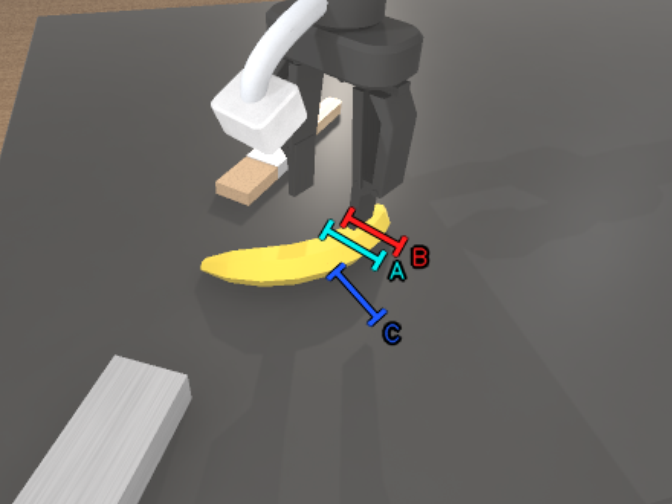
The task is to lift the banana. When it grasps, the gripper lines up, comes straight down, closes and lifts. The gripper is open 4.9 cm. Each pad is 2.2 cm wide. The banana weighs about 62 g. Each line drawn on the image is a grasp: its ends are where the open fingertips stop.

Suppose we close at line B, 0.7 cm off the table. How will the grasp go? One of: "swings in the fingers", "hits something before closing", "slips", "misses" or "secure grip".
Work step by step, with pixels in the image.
Open fingertips: (347, 217) and (400, 246)
Way in: clear.
The fingers overlap it by 1.7 cm from their tips.
Width at the pads: 2.9 cm
Once gripped, the pads press on it head-on.
Weight: about 62 g
Center of mass: (316, 250), 5.0 cm horizontally from the middle of where it's gripped
The pads can hold that.
Answer: secure grip
